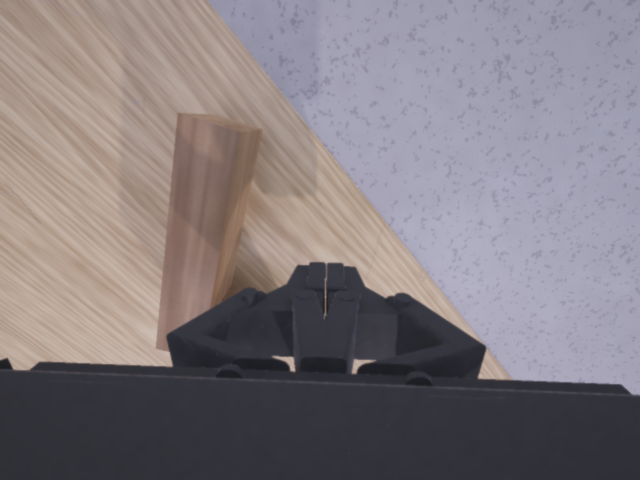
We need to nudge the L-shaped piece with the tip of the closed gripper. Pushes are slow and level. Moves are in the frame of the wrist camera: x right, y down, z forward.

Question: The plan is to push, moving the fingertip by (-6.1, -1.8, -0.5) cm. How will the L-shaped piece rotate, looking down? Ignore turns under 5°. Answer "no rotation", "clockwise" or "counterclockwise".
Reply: counterclockwise
